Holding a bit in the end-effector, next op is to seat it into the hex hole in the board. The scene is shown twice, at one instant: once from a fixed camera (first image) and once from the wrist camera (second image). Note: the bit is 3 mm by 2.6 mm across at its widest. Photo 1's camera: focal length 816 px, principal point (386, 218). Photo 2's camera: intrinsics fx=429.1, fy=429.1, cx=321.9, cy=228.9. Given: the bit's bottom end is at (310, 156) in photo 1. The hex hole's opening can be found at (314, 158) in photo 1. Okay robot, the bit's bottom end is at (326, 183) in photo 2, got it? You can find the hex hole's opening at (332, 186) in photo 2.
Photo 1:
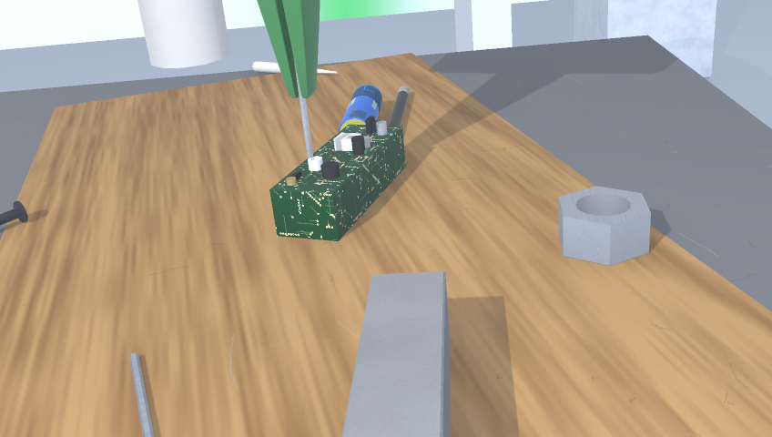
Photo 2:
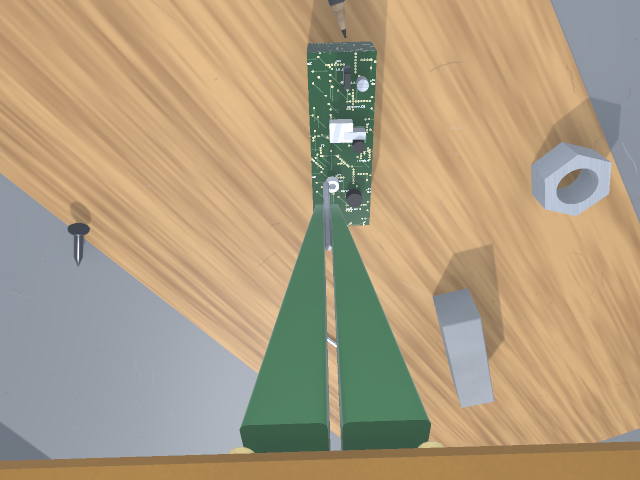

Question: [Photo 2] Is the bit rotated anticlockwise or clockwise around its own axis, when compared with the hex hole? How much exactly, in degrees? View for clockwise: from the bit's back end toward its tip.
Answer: Can't tell exactly from this view: probably between 35° clockwise and 8° anticlockwise. A closer look or another angle would help.
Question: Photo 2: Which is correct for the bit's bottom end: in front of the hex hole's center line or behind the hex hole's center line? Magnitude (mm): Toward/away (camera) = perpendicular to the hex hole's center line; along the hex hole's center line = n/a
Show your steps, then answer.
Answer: Photo 2: tip at (326, 183), hex hole at (332, 186)
Photo 1: tip at (310, 156), hex hole at (314, 158)
Let g be the gap along the axis, d the offset away from photo 2's camera, and s the offset to the right in photo 2
s ≈ -3.0 mm
In photo 2 it looks -1.6 mm out along the axis: 0.46 g + 0.89 d + 0.01 s = -1.6
In photo 1 it looks 1.2 mm out along the axis: 0.94 g - 0.3 d - 0.15 s = 1.2
Solving: g = 0.2 mm, d = -1.9 mm
=> in front, 1.9 mm
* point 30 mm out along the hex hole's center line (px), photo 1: (306, 93)
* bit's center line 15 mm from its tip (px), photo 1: (305, 124)
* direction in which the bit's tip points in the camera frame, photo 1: [0.09, 0.90, 0.42]
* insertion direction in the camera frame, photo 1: [0.09, 0.90, 0.42]
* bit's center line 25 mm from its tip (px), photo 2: (327, 210)
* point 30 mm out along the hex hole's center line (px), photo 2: (334, 219)
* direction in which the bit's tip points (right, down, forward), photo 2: [-0.01, -0.55, 0.84]
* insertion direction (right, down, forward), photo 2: [-0.01, -0.55, 0.84]
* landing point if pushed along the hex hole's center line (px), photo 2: (326, 183)
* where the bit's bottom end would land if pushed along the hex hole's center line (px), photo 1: (310, 157)
